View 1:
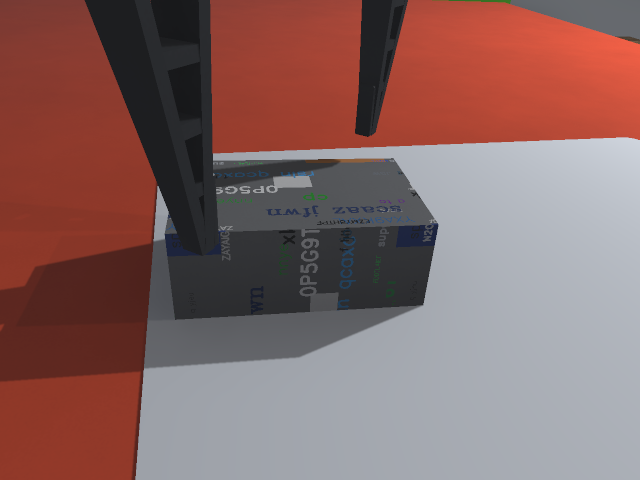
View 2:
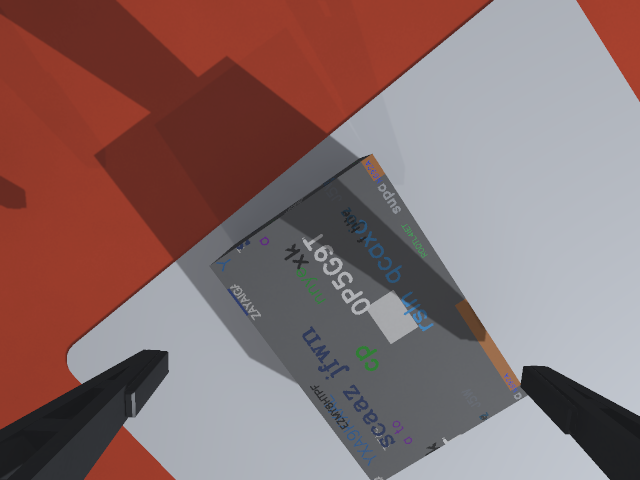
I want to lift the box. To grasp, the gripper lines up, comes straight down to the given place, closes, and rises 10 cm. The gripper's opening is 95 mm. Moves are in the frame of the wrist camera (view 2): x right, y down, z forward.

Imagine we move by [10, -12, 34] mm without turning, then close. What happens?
It's held firmly, and lifts cleanly.

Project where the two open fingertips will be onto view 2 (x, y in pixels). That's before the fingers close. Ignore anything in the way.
[233, 296] and [498, 308]
